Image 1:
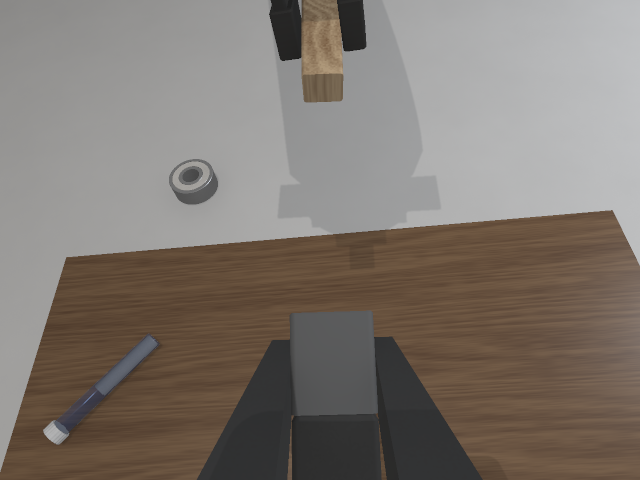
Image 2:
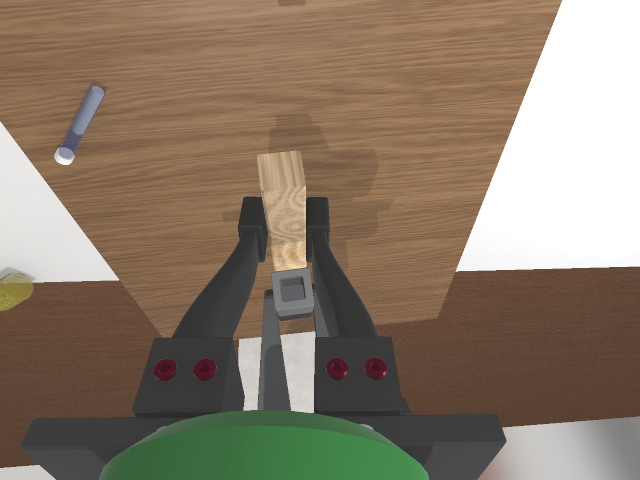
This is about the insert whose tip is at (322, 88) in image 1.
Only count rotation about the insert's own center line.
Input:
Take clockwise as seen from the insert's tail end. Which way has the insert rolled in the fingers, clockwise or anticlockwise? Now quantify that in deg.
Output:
8° anticlockwise
